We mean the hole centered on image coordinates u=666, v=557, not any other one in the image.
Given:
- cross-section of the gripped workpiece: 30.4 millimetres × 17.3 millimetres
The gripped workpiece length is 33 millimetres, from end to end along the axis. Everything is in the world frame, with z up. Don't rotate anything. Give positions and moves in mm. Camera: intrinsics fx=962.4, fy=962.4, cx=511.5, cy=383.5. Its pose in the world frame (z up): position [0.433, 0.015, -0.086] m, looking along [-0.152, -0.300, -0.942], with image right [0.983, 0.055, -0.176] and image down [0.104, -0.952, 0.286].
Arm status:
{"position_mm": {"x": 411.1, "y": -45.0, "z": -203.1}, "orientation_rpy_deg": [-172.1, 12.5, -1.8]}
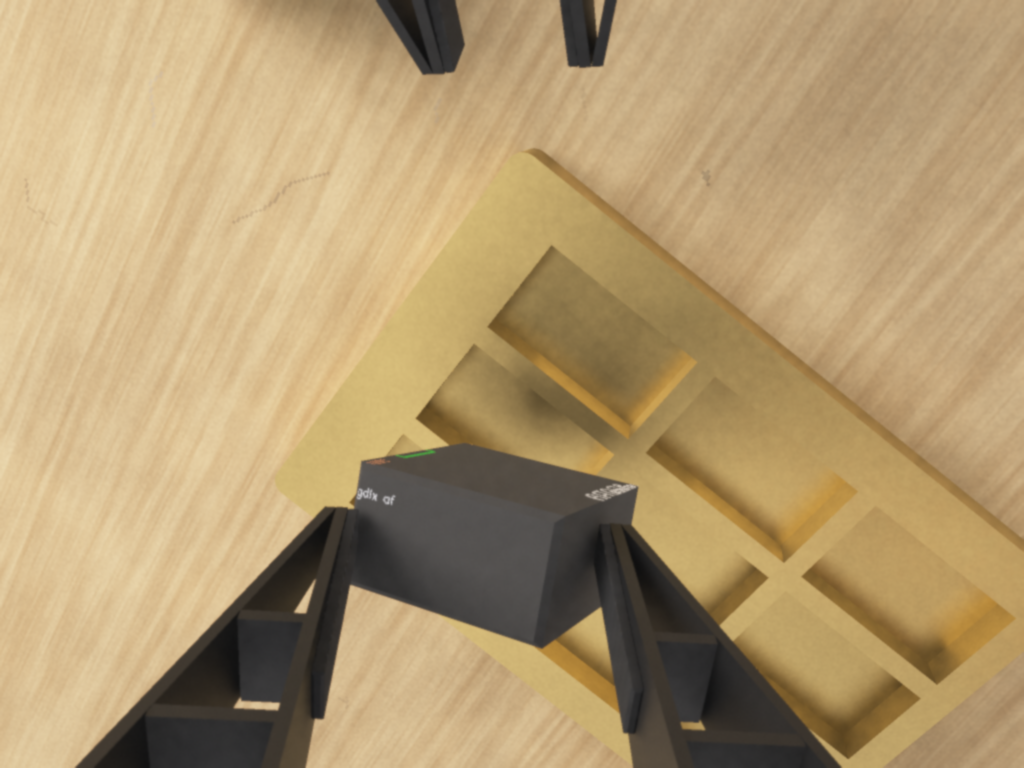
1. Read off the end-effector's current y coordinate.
-45.0
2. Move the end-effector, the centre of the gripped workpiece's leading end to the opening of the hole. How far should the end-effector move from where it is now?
{"x": 21.0, "y": -13.4, "z": -17.4}
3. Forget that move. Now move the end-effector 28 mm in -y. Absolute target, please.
{"x": 411.1, "y": -73.0, "z": -203.1}
